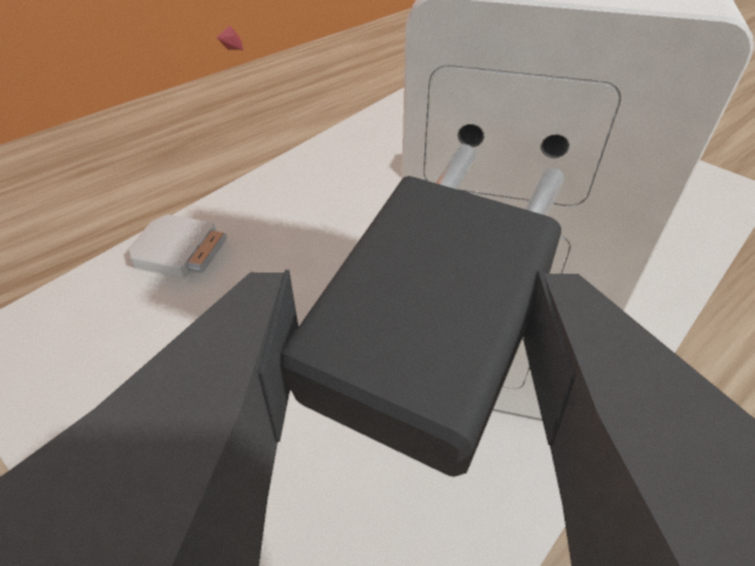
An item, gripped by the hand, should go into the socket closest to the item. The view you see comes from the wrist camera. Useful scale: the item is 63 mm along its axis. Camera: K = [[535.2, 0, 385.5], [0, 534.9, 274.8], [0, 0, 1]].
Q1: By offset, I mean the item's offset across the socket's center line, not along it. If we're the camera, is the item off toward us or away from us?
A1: toward us
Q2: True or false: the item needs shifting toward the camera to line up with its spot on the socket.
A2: False
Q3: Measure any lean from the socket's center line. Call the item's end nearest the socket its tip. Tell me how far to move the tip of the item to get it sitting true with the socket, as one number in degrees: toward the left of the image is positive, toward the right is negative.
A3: 14°
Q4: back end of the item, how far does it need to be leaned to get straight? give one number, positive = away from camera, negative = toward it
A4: -7°
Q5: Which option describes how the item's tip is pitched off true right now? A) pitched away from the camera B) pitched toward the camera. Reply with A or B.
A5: B
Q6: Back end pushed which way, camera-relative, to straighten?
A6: Toward the camera.
